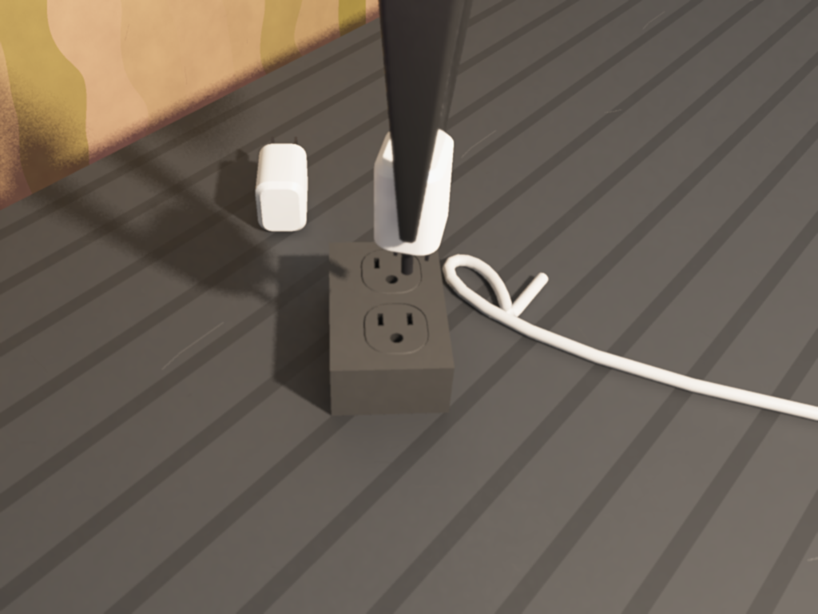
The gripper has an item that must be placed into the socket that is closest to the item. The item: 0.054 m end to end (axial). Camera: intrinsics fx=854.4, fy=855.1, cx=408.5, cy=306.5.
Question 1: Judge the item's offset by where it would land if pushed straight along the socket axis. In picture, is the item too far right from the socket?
Yes
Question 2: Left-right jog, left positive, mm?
4 mm
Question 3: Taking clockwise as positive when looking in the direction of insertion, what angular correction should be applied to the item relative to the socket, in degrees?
-15.7°
